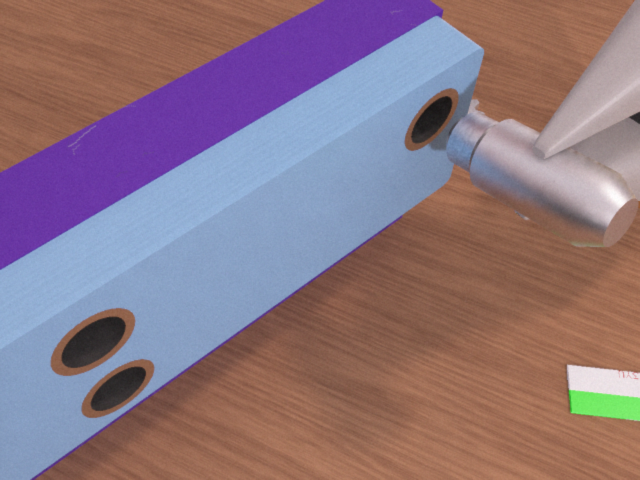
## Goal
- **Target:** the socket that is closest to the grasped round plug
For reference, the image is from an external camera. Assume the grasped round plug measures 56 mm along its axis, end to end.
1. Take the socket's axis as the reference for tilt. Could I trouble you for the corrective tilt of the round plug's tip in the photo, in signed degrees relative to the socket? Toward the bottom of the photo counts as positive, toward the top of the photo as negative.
-8°
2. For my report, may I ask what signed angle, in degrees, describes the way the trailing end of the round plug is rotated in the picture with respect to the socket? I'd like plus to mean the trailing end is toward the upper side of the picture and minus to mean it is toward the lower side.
+8°
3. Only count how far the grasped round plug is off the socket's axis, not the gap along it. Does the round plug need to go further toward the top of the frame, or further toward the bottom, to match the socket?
Further toward the bottom
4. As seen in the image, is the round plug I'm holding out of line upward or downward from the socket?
upward
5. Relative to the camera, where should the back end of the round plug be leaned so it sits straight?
Away from the camera
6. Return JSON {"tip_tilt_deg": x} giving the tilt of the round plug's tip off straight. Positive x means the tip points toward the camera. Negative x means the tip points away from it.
{"tip_tilt_deg": -11}
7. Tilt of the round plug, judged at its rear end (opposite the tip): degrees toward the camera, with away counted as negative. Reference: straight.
11°
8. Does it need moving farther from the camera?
No.
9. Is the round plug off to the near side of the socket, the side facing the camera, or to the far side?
far
